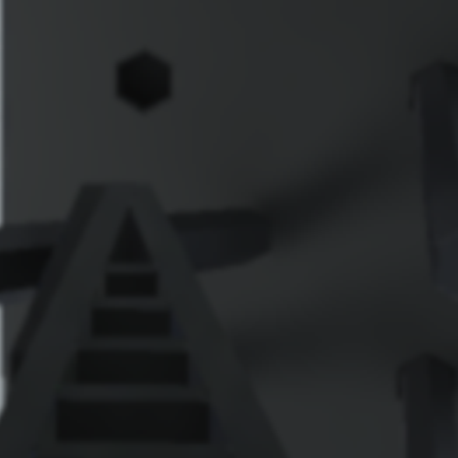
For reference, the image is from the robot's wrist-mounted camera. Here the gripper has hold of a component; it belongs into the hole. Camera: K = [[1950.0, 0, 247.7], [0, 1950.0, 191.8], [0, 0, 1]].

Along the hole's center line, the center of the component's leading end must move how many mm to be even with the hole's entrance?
Can't tell exactly when looking along the axis: probably 0 to 8 mm. A side view would help.
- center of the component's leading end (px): x=248, y=235
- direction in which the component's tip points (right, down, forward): [0.28, -0.01, 0.96]
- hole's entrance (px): x=145, y=81

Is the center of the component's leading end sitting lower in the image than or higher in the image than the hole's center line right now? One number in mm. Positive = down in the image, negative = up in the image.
+14.6

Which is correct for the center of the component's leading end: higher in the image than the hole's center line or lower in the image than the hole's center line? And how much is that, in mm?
lower, 14.6 mm
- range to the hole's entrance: 18.7 cm
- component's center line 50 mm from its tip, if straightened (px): x=202, y=409
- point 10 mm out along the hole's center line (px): x=132, y=100
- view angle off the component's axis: 16.3°

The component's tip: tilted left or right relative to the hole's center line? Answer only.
right
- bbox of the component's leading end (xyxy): [224, 208, 272, 262]
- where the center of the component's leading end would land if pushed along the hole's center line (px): x=249, y=230

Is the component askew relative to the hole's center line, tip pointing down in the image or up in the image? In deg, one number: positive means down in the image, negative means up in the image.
+11.9

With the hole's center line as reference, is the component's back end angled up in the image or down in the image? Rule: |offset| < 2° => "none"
up
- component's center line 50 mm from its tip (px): x=53, y=259
